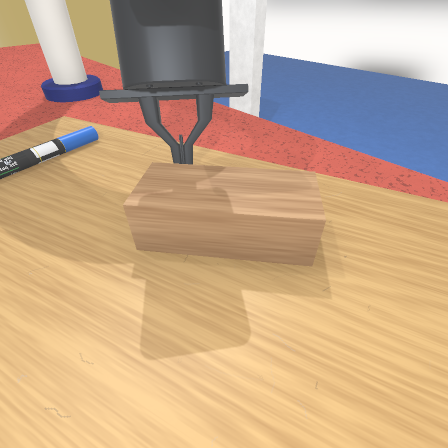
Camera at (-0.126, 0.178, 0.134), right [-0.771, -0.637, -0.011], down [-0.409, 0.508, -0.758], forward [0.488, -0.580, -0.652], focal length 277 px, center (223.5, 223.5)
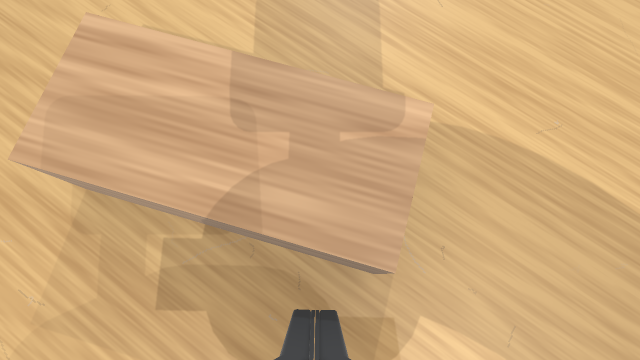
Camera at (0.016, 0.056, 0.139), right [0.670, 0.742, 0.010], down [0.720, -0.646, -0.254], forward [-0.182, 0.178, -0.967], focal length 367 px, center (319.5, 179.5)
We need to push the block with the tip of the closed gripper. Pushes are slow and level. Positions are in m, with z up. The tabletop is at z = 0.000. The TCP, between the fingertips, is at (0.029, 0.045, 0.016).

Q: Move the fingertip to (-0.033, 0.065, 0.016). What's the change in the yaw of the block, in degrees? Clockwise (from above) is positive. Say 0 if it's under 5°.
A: -15

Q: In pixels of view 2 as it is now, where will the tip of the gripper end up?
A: (240, 153)
